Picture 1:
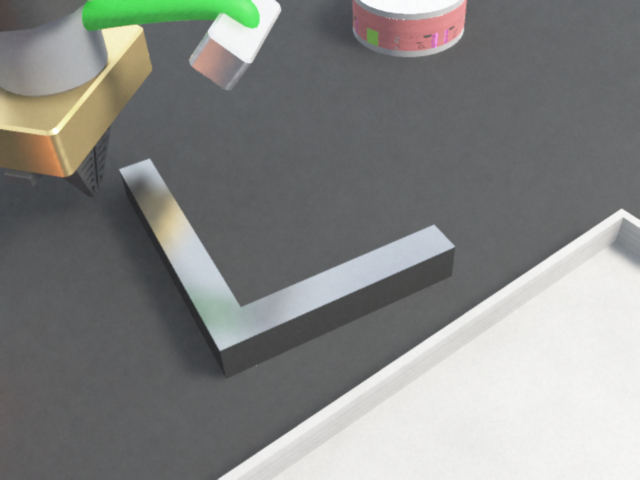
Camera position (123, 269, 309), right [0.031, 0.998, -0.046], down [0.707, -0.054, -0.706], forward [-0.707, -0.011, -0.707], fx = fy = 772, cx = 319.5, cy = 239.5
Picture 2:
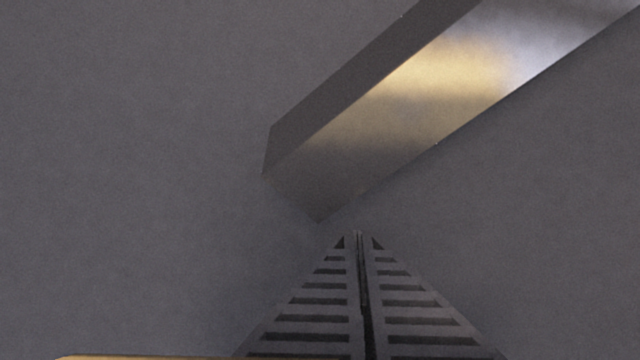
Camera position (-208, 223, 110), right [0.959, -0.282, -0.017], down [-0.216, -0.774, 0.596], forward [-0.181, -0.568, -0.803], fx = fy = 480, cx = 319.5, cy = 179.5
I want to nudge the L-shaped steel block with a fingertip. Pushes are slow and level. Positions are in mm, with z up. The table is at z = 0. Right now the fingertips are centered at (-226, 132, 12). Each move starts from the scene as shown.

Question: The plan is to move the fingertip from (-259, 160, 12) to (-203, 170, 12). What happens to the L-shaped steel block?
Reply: It slides, and turns counterclockwise by about 10° (seen from above).

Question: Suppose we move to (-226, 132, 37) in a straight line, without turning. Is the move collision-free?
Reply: Yes.

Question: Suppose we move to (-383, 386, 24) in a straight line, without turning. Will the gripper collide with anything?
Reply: Yes
